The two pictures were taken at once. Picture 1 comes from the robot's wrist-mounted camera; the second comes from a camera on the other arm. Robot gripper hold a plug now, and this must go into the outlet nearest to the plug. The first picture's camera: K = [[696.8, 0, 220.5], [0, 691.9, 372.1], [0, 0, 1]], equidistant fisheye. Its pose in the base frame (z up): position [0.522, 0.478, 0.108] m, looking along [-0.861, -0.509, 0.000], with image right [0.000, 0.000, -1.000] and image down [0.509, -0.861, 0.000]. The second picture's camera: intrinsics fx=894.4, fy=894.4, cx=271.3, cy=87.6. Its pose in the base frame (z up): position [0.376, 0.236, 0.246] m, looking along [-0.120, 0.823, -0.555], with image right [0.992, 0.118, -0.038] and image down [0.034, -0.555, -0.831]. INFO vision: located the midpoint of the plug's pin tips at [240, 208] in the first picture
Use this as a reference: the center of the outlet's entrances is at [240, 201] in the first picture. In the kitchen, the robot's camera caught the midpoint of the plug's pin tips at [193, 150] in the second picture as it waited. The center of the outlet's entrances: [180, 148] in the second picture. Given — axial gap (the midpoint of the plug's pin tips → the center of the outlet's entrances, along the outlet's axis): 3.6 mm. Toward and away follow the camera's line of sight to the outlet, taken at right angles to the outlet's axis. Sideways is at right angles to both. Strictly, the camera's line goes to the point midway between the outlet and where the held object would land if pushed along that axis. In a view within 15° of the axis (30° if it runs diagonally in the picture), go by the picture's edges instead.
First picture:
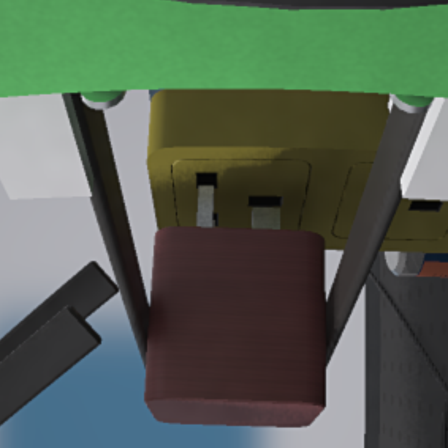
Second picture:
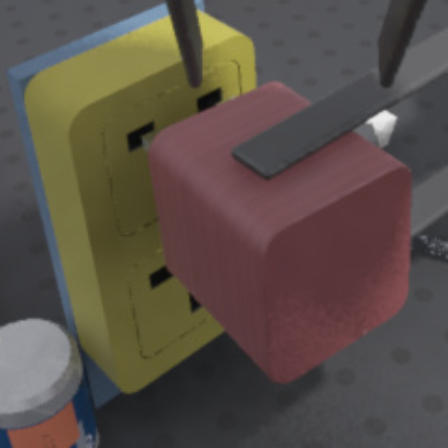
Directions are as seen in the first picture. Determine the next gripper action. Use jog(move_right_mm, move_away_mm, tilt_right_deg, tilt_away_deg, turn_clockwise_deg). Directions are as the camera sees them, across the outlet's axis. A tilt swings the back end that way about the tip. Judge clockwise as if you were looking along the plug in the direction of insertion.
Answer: jog(0.0, 1.9, 2, -5, 0)
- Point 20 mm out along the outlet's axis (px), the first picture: [240, 260]
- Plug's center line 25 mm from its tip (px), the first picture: [237, 288]
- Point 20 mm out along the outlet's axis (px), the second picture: [227, 182]
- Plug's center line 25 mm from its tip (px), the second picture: [248, 196]
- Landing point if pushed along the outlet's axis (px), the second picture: [185, 144]
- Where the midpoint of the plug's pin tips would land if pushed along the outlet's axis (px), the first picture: [239, 197]
